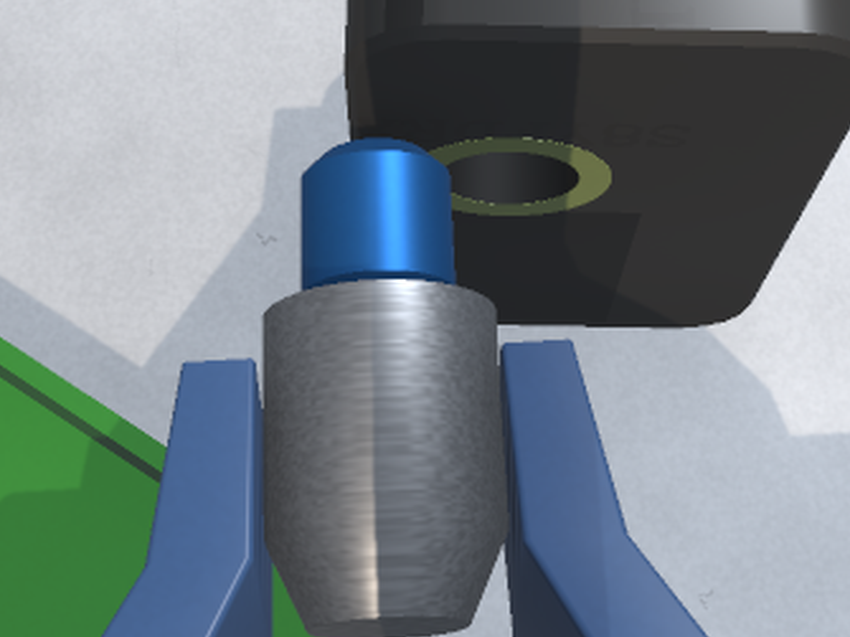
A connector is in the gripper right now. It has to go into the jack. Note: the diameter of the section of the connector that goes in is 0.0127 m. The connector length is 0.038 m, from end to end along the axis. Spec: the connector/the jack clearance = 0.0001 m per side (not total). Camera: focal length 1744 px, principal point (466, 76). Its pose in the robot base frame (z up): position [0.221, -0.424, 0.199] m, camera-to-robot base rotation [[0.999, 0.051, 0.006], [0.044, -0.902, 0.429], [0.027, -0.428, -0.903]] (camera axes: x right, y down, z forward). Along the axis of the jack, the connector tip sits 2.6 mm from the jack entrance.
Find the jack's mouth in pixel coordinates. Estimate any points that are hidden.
(509, 178)

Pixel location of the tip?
(374, 158)

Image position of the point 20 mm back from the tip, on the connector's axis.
(381, 389)

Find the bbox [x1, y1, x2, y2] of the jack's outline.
[438, 151, 579, 204]

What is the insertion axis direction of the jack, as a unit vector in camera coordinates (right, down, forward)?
[0.01, -0.90, 0.43]

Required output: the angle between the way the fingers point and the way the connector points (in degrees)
18.9

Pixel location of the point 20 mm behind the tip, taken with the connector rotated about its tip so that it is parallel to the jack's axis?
(365, 389)

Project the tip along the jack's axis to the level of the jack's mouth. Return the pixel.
(375, 130)

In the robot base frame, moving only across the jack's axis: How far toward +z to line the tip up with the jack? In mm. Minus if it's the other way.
-10.4

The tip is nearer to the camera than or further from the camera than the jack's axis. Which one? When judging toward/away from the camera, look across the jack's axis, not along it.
nearer

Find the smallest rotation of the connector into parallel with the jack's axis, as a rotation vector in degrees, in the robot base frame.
[0, 0, -4]

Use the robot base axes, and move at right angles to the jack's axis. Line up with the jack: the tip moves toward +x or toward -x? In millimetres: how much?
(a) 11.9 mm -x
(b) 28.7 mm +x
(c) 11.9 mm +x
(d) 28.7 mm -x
c

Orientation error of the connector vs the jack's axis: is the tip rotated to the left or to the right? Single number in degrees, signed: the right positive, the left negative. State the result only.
-3.6

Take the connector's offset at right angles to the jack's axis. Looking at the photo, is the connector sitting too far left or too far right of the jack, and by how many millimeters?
Too far left, 11.9 mm

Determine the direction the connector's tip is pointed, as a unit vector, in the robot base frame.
[-0.10, 1.00, 0.00]

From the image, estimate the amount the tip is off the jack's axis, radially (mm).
15.8
